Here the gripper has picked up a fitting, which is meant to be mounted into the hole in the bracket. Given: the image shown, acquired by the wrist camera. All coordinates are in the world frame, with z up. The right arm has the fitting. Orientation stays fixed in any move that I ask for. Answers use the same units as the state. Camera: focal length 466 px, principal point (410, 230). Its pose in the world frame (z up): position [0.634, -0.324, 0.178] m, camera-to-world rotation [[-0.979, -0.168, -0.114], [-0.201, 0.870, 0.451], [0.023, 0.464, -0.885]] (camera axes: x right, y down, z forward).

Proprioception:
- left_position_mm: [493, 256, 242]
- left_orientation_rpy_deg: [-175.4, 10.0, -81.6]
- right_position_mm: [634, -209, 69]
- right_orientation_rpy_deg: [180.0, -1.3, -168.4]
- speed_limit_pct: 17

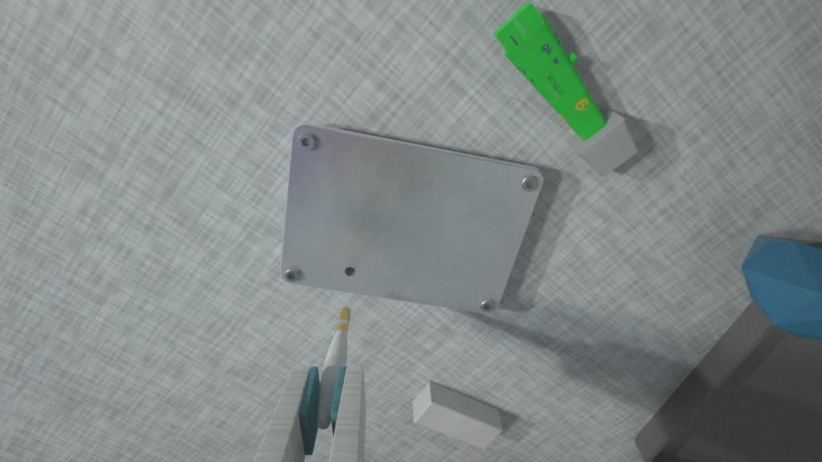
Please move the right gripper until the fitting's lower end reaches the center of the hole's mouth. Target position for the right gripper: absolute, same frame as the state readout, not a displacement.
[635, -216, 51]
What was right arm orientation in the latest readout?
[180.0, -1.3, -168.4]
